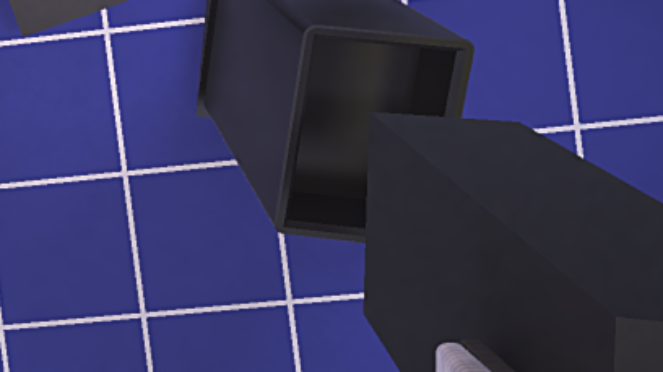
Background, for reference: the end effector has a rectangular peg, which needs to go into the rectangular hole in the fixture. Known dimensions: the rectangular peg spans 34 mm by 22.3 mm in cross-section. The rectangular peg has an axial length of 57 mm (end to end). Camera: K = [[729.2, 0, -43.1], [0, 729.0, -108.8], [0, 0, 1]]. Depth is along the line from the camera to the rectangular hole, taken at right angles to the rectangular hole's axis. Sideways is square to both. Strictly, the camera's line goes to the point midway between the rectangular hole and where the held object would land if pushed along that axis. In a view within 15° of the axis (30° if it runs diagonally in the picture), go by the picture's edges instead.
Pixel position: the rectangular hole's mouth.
(372, 140)
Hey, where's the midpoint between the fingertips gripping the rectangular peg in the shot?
(590, 371)
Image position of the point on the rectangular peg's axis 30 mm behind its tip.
(556, 333)
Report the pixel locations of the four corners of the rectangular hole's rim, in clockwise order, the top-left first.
(318, 39), (460, 53), (424, 238), (289, 223)
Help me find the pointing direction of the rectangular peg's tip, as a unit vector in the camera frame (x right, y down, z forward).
[0.17, -0.02, 0.99]
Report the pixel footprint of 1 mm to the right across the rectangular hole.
5.5
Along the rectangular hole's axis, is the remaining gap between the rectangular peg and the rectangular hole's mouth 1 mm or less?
No
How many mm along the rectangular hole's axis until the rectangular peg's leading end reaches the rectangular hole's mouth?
15.9 mm
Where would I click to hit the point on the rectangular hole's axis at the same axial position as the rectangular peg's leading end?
(419, 188)
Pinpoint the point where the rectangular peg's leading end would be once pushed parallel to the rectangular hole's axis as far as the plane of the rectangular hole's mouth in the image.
(390, 168)
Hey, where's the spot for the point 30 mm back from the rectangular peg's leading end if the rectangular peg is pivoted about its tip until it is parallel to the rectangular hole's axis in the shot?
(579, 364)
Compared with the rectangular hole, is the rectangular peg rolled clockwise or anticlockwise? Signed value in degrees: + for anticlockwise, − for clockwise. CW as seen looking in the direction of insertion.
4
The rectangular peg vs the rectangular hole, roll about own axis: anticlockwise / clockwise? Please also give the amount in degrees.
Anticlockwise, 4 deg
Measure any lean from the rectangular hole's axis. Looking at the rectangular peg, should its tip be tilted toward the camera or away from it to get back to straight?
toward
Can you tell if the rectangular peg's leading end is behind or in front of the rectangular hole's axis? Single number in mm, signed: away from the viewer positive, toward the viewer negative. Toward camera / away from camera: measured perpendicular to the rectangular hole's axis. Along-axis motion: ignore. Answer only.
6.4
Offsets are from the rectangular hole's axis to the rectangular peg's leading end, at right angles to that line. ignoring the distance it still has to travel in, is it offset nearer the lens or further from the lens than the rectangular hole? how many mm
further from the lens, 6.4 mm
